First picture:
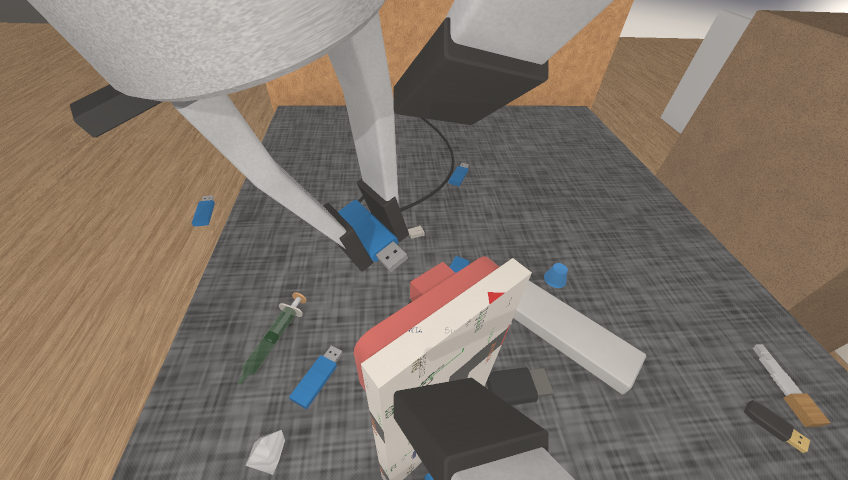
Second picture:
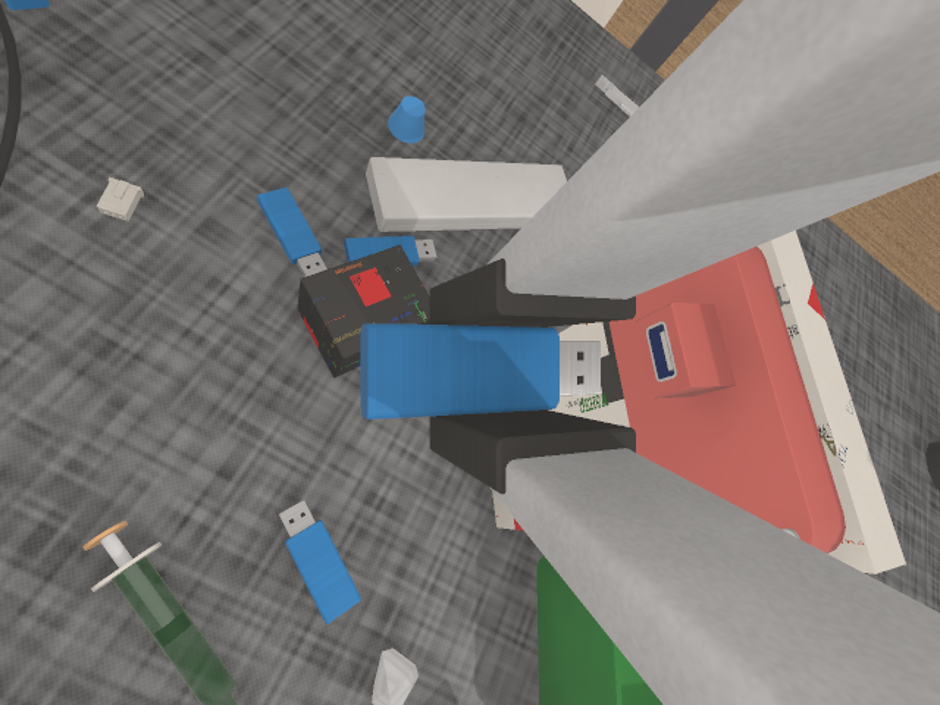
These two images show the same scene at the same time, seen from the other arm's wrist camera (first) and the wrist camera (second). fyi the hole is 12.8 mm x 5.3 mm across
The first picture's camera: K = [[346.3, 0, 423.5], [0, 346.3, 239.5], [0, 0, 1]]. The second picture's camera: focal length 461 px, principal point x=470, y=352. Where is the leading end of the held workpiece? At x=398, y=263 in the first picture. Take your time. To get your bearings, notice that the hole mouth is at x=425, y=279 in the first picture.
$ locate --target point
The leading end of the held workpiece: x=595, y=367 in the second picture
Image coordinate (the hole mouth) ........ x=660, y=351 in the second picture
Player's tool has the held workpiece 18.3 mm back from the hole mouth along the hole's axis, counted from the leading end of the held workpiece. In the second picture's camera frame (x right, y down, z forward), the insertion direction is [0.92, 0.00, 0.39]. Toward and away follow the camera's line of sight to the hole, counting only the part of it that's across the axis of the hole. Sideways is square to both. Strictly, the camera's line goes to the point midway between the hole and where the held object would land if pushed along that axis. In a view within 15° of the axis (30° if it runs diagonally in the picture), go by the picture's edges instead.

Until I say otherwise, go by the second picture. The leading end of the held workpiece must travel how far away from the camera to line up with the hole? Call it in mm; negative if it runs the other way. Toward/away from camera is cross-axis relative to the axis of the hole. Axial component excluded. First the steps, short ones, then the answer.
The second picture: tip at x=595, y=367, hole at x=660, y=351
The first picture: tip at x=398, y=263, hole at x=425, y=279
Let g be the gap along the axis, d the offset away from the second picture's camera, and s the offset downward in the second picture
s ≈ 3.6 mm
In the second picture it looks 13.9 mm out along the axis: 0.7 g + 0.71 d - 0.01 s = 13.9
In the first picture it looks 16.0 mm out along the axis: 0.89 g - 0.44 d + 0.1 s = 16.0
Solving: g = 18.3 mm, d = 1.5 mm
Final answer: -1.5
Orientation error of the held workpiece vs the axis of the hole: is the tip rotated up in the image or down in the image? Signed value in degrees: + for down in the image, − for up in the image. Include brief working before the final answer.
Tip at x=595, y=367
50 mm back along its center line: x=377, y=370
If it were straight, that would be at x=377, y=370
The difference has a component of 0.1 px down in the image
At about 5.34 px/mm, that's 0.1 / 5.34 = 0.0 mm
Its rear end leans asin(0.0 / 50) = 0° that way
Final answer: 0
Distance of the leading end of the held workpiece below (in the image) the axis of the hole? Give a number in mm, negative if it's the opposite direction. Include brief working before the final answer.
Tip at x=595, y=367, hole at x=660, y=351
Gap along the axis ≈ 18.3 mm
Pushed straight in, it lands at x=656, y=366
Its miss has a component of 14.6 px down in the image
Scale that way ≈ 4.11 px/mm
Offset = 14.6 / 4.11 = 3.6 mm
Final answer: 3.6
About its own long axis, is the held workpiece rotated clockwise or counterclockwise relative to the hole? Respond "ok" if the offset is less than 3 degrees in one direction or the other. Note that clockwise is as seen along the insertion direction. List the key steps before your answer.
Across its tip, its midline runs from x=595, y=341 to x=595, y=393
Matched to the hole, that would run from x=590, y=342 to x=600, y=393
So it's rolled about 16° clockwise
Final answer: Clockwise
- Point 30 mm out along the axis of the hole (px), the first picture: x=390, y=244
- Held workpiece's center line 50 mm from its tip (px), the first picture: x=348, y=213
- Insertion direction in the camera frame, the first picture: [0.64, 0.57, -0.52]
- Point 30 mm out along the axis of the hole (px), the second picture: x=555, y=351
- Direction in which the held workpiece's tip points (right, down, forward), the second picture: [0.92, 0.00, 0.39]
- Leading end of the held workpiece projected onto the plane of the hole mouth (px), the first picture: x=421, y=285
